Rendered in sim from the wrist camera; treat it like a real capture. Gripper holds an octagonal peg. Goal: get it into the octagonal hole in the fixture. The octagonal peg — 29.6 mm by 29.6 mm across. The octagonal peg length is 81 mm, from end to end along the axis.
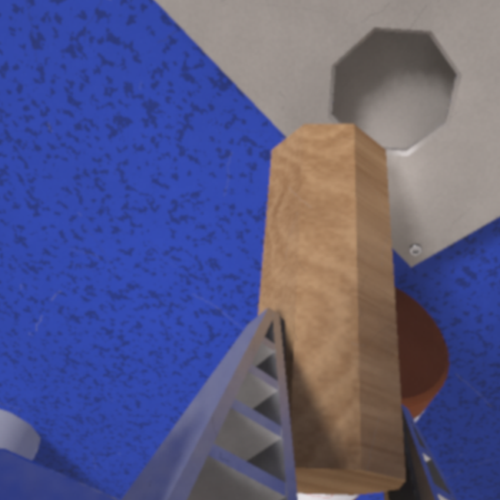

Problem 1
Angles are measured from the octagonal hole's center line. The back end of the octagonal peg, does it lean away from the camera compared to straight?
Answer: Yes

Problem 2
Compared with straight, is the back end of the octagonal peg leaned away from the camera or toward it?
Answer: Away from the camera

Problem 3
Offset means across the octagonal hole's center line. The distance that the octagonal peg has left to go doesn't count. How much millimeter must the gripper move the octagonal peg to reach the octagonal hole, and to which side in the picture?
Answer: 16.4 mm to the right

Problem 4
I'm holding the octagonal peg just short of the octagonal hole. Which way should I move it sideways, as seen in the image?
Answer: Right.

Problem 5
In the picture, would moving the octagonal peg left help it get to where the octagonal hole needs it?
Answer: No

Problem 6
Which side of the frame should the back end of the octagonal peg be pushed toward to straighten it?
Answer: Left

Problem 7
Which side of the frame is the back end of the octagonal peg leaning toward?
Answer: Right

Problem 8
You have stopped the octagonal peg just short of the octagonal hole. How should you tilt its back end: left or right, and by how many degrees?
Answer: Left, 2°

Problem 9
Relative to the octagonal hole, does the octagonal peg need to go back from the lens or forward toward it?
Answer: Forward toward the lens, 14.8 mm.
